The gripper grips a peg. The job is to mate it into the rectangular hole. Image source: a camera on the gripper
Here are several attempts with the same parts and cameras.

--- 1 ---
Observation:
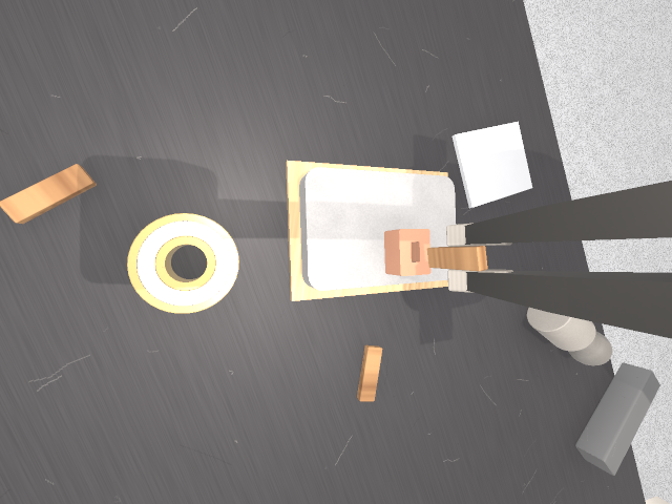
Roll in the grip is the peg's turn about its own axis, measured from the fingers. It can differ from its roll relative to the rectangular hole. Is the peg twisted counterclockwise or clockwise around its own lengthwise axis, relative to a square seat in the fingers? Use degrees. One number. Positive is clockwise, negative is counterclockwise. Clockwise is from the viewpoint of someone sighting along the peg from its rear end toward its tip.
-6

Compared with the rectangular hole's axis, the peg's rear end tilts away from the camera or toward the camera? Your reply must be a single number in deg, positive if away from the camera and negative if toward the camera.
0

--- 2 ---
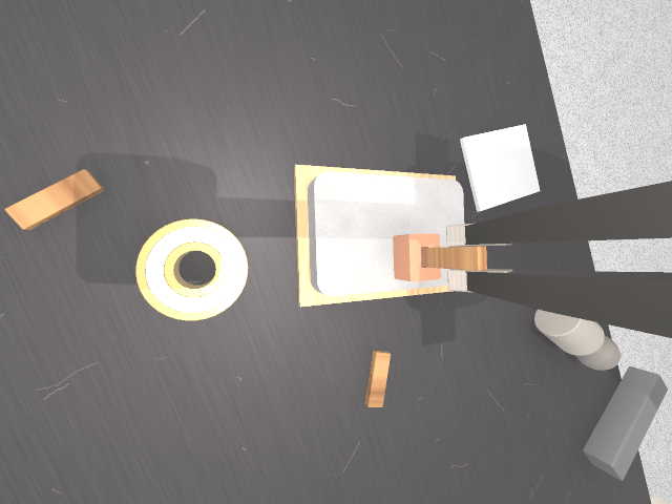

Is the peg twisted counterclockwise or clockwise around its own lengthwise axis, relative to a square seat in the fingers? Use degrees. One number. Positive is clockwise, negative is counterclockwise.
0

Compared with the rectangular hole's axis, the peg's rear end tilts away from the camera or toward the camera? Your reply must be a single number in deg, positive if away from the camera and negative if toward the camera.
0

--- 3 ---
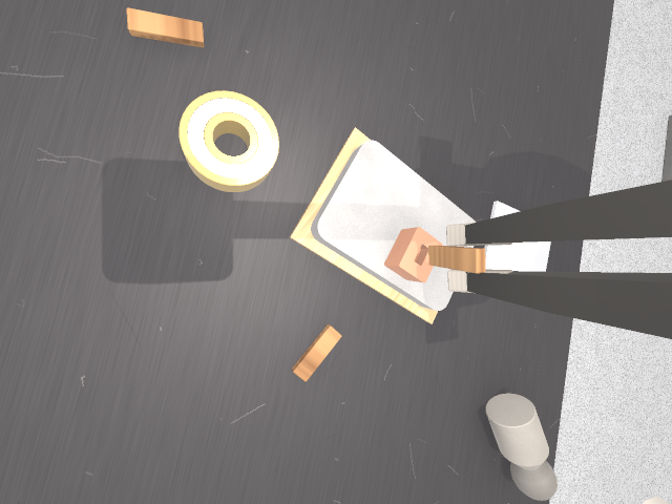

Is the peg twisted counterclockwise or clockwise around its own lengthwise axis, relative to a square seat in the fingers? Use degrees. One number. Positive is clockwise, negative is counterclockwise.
-2

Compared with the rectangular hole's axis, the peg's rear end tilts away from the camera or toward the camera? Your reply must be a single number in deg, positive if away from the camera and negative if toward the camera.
-2

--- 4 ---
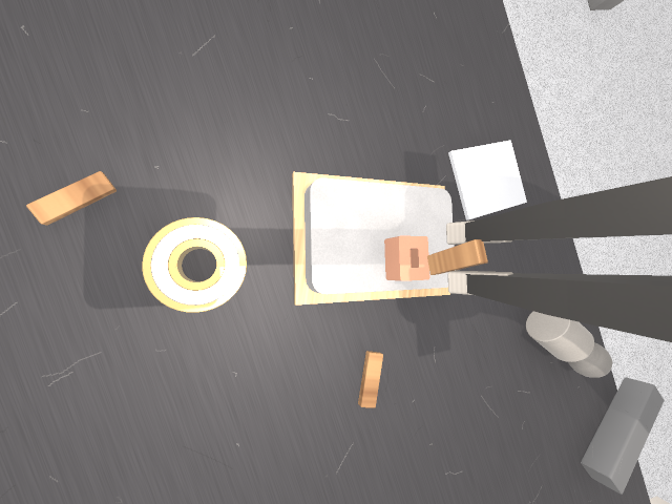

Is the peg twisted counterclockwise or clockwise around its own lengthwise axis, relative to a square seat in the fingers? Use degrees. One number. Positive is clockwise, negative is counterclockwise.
0

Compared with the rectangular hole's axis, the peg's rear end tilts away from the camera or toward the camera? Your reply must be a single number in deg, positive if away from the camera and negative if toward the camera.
0

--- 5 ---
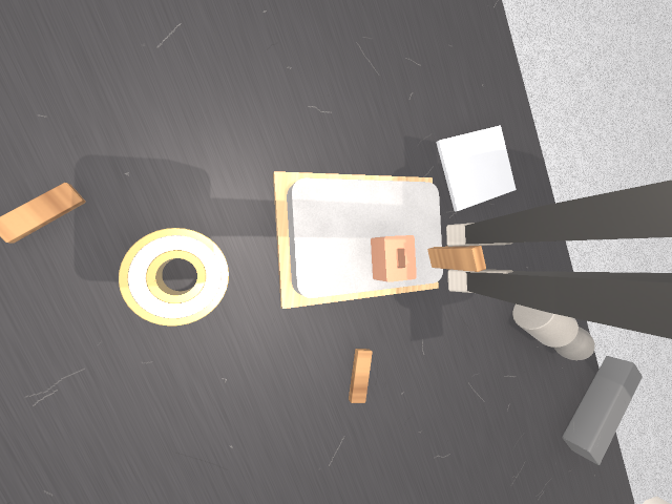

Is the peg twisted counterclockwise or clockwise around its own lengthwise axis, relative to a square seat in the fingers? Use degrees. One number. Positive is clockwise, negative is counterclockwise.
-13

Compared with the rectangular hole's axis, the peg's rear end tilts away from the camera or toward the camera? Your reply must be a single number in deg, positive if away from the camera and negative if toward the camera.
-6

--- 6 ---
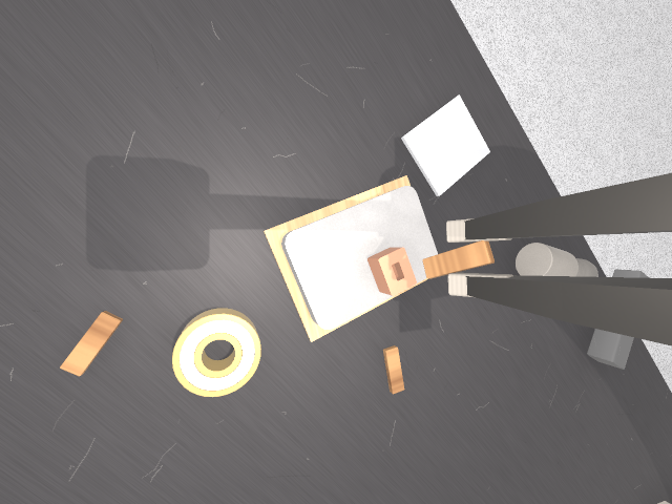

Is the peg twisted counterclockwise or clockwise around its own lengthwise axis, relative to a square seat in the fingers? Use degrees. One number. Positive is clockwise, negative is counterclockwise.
+2

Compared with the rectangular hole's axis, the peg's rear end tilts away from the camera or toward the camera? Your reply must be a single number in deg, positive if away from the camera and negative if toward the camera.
+15

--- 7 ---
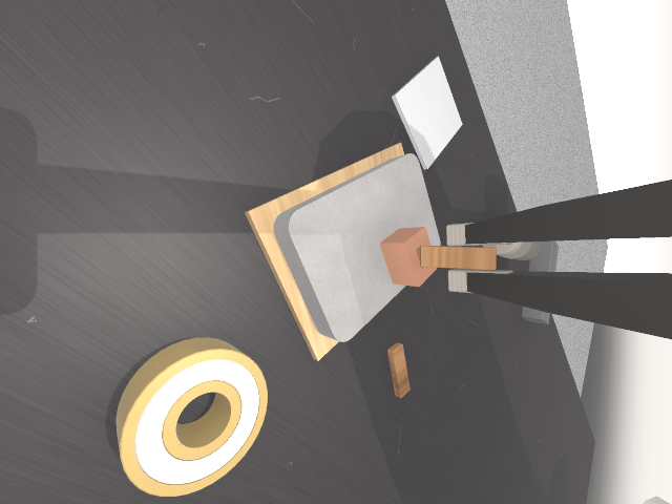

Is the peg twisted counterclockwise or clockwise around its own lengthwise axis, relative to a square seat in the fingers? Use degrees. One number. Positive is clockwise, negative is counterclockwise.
-1

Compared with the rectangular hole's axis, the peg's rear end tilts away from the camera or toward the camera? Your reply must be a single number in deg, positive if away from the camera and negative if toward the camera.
+26

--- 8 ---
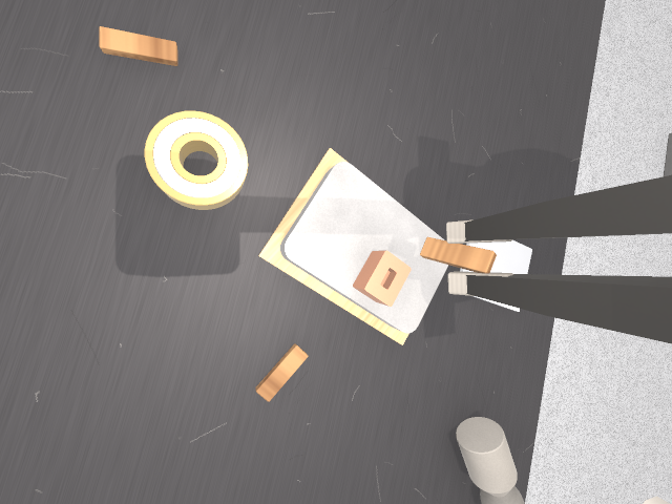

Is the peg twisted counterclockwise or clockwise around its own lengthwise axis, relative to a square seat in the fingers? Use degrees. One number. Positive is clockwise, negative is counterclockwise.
+22

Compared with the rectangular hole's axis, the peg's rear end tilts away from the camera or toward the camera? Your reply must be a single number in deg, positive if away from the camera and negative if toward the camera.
+22
